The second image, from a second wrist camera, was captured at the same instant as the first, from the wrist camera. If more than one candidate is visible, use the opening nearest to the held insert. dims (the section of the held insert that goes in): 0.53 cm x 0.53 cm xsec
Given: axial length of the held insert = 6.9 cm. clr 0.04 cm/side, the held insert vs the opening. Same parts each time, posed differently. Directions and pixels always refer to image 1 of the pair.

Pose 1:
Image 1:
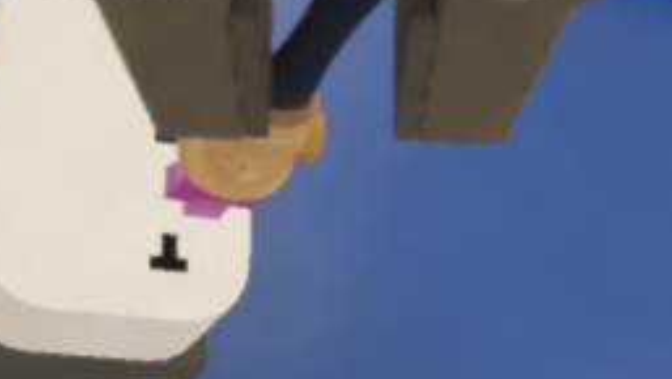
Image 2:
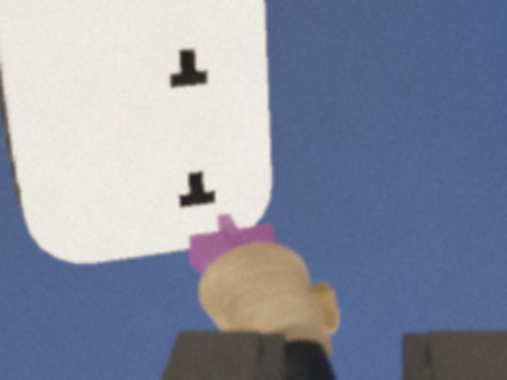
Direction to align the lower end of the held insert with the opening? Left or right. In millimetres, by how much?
0 mm
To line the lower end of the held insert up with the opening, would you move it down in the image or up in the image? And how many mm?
1 mm down

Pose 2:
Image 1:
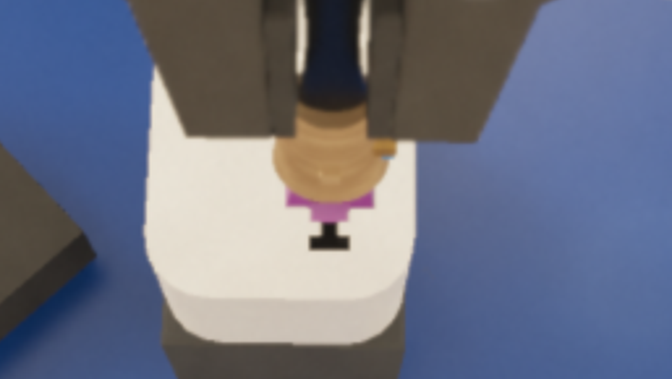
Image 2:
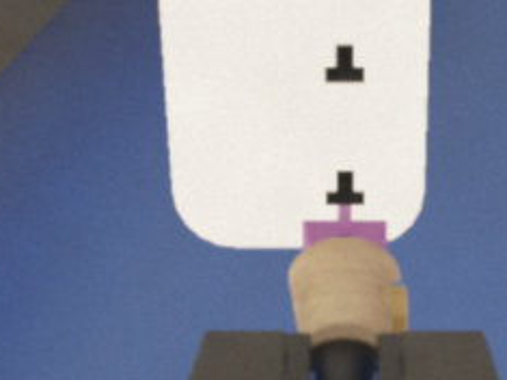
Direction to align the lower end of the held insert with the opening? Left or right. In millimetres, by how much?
0 mm
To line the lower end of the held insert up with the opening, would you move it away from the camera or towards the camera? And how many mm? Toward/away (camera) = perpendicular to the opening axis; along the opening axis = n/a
0 mm

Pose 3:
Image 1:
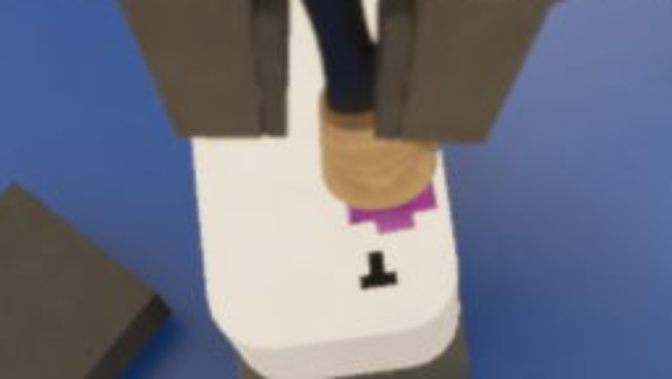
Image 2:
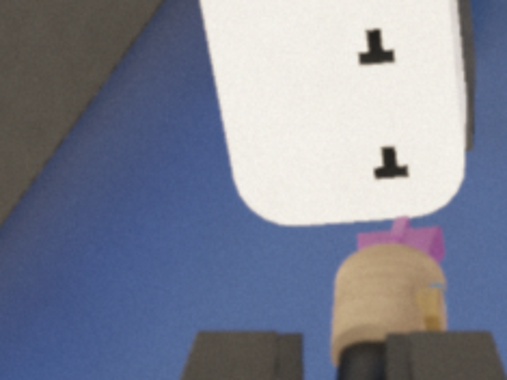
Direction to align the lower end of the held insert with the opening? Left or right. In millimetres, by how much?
4 mm left

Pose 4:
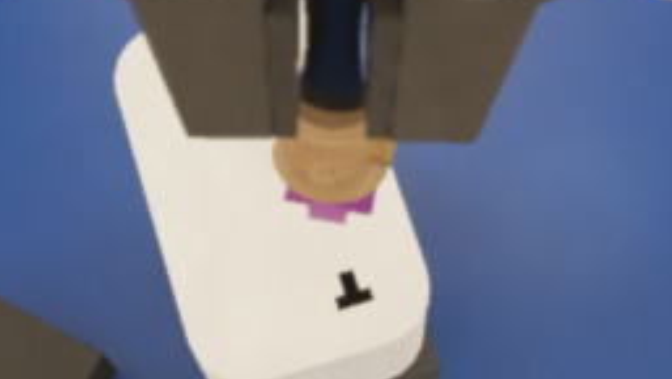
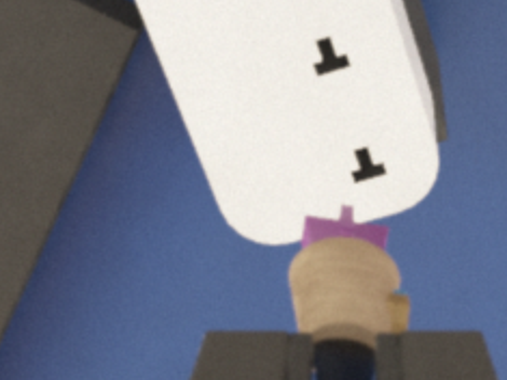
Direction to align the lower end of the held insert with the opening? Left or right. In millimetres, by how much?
2 mm right
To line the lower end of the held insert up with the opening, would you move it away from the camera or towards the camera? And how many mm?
3 mm towards
